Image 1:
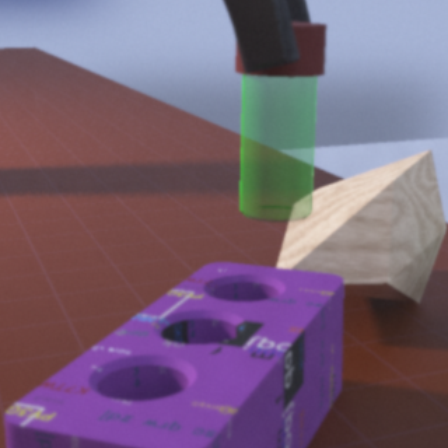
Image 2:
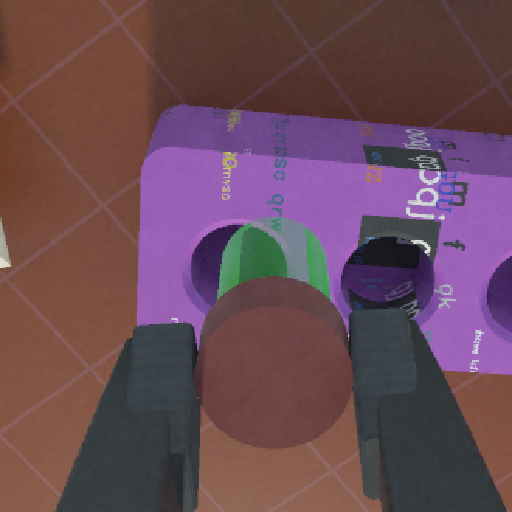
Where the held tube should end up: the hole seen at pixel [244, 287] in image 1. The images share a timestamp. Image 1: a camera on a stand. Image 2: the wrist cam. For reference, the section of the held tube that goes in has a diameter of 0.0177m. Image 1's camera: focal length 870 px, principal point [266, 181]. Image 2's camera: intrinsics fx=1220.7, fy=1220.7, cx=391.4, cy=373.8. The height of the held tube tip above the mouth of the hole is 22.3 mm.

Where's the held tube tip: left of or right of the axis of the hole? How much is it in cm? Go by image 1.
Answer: Right, 0.8 cm
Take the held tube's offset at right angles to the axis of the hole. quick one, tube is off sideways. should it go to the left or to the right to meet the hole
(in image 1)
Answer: to the left
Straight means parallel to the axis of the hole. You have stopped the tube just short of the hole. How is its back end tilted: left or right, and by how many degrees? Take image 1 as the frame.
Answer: Right, 1.6°
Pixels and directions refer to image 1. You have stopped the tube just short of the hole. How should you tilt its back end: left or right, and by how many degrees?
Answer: Left, 1.6°
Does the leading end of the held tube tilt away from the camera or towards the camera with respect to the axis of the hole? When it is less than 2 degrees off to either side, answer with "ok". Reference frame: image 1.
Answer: ok
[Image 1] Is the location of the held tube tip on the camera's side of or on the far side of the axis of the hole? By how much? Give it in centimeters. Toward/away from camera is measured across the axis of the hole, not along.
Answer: Camera's side, 0.9 cm
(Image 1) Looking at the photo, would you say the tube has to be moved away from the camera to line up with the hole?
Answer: Yes
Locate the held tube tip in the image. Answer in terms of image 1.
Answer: [275, 213]
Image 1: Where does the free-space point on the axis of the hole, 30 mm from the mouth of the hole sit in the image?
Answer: [243, 175]
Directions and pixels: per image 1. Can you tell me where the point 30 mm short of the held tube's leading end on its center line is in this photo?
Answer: [279, 92]
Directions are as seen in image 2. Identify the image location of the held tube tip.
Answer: [274, 265]
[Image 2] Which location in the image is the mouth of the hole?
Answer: [238, 273]
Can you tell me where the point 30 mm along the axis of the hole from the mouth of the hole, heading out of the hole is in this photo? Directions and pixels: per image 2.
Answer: [234, 339]
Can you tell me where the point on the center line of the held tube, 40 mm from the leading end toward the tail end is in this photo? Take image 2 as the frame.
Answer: [274, 360]
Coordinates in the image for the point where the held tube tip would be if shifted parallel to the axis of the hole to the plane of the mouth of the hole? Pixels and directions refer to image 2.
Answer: [274, 222]
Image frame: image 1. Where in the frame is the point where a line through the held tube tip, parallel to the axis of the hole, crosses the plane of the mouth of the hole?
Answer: [275, 299]
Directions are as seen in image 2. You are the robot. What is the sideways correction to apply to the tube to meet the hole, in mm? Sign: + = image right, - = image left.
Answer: -6 mm
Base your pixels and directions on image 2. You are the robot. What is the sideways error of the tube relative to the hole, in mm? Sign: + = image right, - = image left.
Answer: +6 mm
